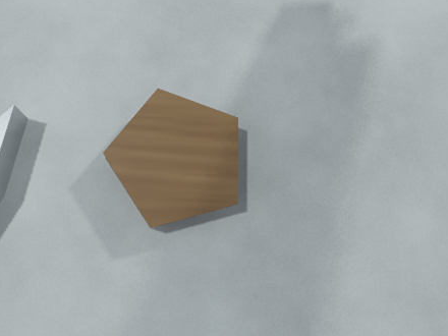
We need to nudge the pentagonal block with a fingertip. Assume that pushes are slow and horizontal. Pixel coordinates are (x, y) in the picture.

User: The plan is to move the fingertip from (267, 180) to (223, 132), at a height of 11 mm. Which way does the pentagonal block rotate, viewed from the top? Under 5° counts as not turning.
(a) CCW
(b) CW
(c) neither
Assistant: a
